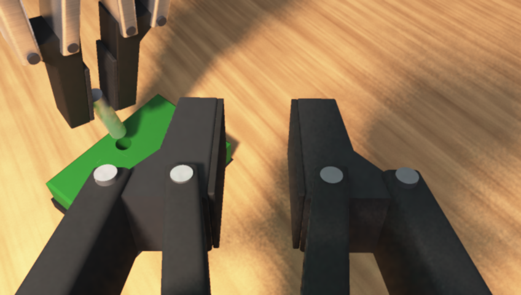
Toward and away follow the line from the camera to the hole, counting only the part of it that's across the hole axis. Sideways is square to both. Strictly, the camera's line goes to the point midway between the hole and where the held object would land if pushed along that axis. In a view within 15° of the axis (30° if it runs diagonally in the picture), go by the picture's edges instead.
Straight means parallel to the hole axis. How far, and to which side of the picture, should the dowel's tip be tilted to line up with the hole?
11° to the left
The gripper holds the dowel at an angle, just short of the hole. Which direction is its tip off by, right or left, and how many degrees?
Right, 11 degrees
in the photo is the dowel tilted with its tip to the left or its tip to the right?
right
